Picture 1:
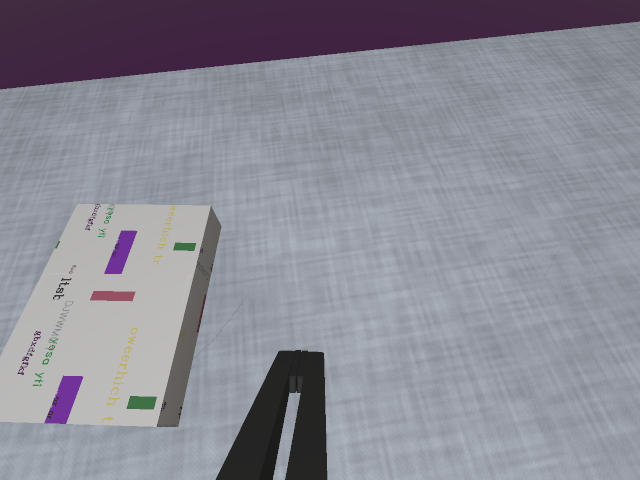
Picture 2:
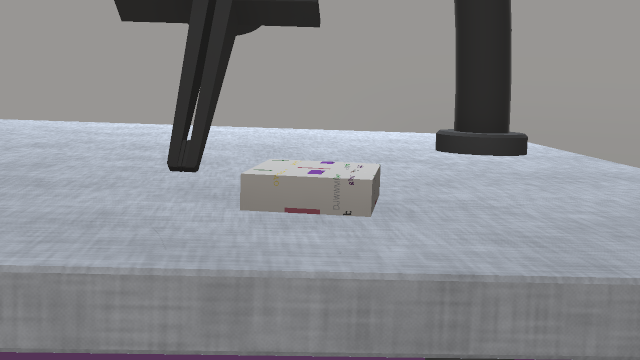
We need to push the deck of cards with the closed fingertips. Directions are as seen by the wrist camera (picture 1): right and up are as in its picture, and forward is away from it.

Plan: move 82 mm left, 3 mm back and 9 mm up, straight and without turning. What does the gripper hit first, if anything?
The deck of cards
